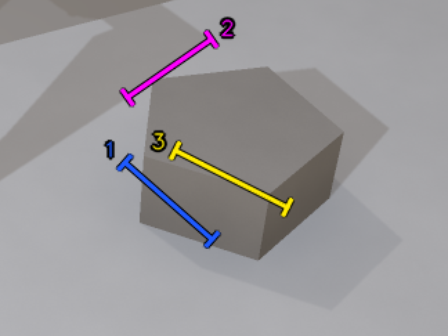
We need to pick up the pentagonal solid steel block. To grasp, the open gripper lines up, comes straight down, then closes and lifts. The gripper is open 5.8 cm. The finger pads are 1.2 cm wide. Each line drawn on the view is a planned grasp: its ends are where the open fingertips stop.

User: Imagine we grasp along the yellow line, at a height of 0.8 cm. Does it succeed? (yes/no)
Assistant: no
